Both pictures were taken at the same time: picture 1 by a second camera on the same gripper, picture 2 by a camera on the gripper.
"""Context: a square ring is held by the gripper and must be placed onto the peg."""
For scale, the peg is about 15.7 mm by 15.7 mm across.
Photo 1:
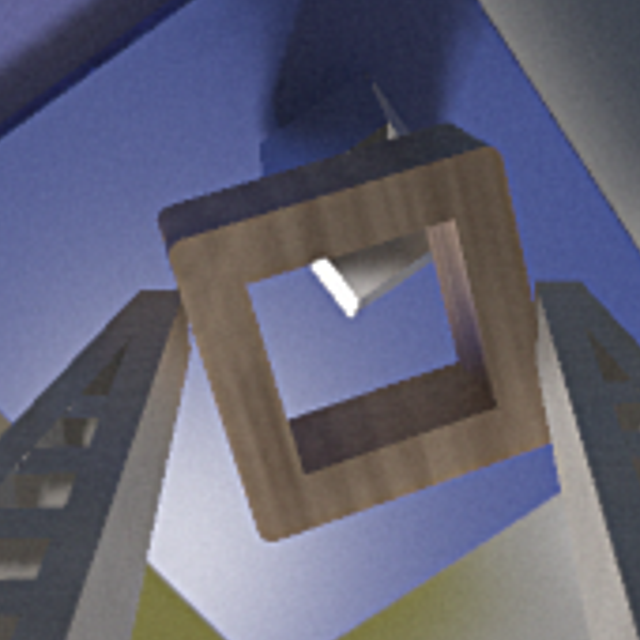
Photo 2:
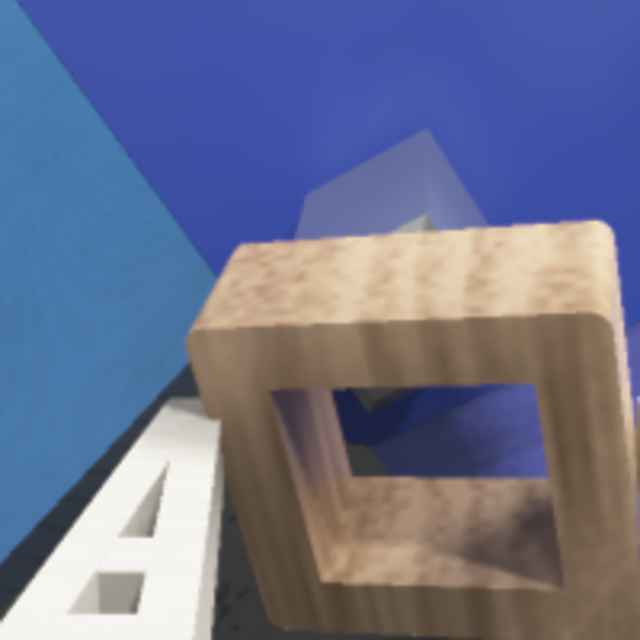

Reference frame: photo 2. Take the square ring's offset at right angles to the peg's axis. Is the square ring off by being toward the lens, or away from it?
Toward the lens, 2.4 mm.

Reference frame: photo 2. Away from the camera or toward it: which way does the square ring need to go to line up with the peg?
away

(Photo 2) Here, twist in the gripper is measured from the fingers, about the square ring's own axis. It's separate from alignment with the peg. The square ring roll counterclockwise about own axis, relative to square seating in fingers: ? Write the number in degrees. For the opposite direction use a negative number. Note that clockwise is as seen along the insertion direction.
+12.7

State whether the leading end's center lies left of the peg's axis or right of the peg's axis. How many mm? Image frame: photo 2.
right, 4.0 mm

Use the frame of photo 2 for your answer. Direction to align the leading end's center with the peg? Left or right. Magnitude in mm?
left, 4.0 mm

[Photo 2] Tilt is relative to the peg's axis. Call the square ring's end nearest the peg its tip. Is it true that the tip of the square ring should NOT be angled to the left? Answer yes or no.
no

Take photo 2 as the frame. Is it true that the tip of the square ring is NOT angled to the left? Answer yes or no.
yes

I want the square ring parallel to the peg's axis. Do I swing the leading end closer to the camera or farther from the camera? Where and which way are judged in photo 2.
farther

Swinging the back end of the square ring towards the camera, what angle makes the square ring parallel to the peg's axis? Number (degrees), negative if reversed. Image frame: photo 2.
+5.2

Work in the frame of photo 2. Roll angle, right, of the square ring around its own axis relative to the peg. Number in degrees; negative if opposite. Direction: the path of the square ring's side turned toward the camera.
+21.4

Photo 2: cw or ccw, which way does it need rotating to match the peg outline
ccw
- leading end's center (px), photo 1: [347, 306]
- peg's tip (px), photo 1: [371, 228]
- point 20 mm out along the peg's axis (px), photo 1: [396, 307]
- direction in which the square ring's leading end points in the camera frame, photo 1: [-0.28, -0.29, 0.92]
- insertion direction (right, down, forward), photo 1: [-0.15, -0.39, 0.91]
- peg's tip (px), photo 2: [395, 328]
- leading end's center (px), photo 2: [441, 388]
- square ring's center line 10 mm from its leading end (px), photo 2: [423, 472]
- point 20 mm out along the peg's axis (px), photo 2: [388, 459]
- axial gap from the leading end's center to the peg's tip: 13.6 mm
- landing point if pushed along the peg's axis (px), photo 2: [439, 306]
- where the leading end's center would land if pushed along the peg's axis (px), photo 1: [335, 253]
